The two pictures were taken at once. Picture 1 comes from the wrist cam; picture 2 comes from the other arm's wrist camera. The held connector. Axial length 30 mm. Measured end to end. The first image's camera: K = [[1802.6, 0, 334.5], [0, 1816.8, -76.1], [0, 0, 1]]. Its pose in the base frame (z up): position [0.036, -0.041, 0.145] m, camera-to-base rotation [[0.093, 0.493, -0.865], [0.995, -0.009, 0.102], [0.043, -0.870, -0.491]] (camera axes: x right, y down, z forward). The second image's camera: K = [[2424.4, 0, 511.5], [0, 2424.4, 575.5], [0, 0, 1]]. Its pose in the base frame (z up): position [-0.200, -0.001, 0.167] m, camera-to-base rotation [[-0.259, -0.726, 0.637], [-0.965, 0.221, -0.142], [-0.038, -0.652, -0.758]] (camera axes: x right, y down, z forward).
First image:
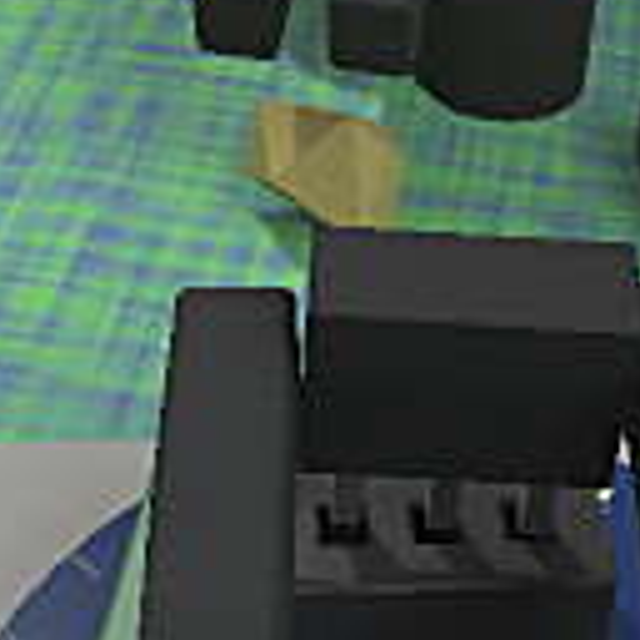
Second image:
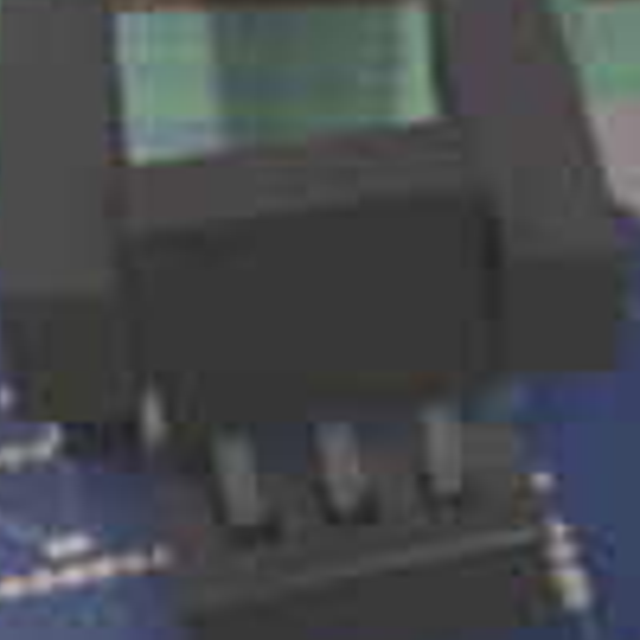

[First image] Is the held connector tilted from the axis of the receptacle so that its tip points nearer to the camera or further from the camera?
Further
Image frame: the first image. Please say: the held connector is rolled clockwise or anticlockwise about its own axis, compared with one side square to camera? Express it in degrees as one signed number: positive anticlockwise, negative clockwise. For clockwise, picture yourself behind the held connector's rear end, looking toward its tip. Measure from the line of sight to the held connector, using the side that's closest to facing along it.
9
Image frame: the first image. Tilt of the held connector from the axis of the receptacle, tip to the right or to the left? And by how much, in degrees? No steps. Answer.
2° left
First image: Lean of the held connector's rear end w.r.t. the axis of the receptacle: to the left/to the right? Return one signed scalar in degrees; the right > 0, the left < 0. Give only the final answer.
2
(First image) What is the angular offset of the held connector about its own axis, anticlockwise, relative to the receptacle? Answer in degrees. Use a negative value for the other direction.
-5
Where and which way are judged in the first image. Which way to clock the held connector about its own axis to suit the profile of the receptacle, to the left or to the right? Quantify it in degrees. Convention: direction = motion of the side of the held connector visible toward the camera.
5° right
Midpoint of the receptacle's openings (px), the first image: [435, 522]
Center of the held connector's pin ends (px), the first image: [438, 517]
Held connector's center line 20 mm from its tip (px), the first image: [462, 365]
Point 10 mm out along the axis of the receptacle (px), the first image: [444, 435]
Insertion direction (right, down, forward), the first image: [-0.04, 0.87, 0.49]
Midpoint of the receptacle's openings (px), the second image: [350, 504]
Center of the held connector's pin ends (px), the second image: [347, 500]
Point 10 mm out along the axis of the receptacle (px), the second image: [338, 415]
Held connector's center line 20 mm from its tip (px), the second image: [313, 291]
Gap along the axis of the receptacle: 0.5 mm
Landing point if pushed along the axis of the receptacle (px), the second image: [347, 504]
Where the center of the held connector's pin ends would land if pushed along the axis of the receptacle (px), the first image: [437, 521]
